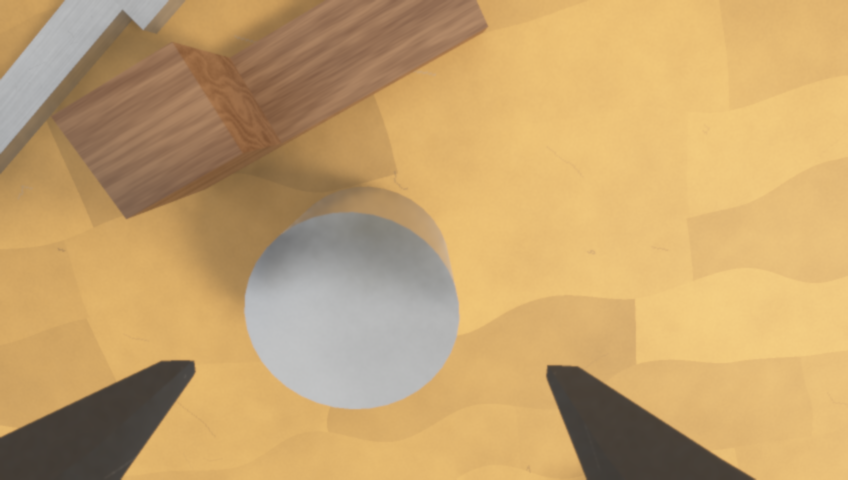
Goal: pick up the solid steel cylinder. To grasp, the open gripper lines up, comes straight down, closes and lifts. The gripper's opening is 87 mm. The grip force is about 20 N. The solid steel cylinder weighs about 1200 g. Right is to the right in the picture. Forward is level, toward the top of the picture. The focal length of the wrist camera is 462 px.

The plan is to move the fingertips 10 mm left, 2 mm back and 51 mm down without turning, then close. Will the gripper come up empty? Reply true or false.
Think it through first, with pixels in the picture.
Open fingertips: [234, 293] and [480, 297]
Their height above the table: 24 mm
Way in: clear.
The fingers overlap it by 21 mm from their tips.
Width at the pads: 65 mm
Once gripped, the pads press on it head-on.
Weight: about 1200 g
Center of mass: [361, 289], 3 mm horizontally from the middle of where it's gripped
The pads can hold that.
Answer: false

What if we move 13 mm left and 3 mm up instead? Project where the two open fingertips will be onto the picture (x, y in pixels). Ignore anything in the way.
[134, 372] and [495, 376]

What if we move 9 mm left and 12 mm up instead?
[129, 396] and [521, 400]

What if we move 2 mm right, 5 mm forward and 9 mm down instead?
[217, 332] and [547, 337]

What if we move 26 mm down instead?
[234, 320] and [523, 324]

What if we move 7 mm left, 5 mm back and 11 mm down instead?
[189, 360] and [508, 365]

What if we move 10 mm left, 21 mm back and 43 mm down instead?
[232, 353] and [481, 357]
